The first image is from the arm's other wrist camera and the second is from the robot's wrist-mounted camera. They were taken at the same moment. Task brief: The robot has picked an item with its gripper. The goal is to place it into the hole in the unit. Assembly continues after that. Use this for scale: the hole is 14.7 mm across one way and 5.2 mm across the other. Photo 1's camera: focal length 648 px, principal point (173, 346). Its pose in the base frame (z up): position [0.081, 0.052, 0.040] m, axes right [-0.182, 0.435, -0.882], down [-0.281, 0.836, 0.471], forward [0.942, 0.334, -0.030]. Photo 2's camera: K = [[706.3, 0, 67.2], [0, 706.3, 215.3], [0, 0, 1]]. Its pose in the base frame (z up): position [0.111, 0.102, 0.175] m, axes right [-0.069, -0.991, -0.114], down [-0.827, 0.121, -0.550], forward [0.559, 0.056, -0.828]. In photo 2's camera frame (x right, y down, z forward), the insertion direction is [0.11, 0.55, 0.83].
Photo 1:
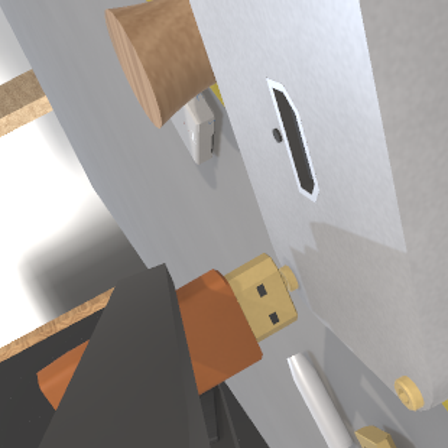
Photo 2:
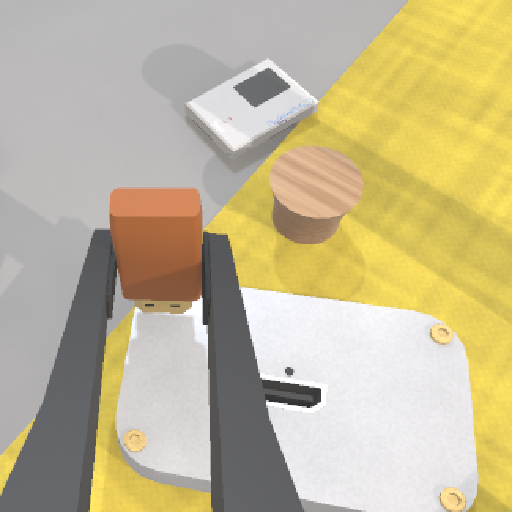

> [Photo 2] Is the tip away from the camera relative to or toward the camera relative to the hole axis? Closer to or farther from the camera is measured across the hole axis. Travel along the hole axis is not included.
away

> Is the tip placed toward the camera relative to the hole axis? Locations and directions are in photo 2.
no

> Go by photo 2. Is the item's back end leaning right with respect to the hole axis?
no

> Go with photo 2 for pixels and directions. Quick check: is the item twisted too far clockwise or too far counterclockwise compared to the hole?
counterclockwise
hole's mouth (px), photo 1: (296, 144)
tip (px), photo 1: (284, 288)
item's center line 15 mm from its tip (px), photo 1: (211, 330)
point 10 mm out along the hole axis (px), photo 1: (228, 180)
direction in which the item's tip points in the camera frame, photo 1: [0.87, -0.50, 0.01]
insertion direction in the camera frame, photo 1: [0.88, -0.47, 0.03]
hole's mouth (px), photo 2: (288, 393)
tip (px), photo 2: (163, 305)
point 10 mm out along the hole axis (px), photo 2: (294, 378)
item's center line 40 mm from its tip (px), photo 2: (155, 216)
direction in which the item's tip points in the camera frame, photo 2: [0.15, 0.55, 0.82]
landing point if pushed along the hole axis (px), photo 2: (163, 310)
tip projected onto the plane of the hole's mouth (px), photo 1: (299, 279)

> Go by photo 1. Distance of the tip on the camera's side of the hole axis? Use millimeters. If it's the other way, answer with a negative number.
-30.2

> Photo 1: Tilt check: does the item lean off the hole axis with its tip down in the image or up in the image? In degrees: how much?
up, 2 degrees
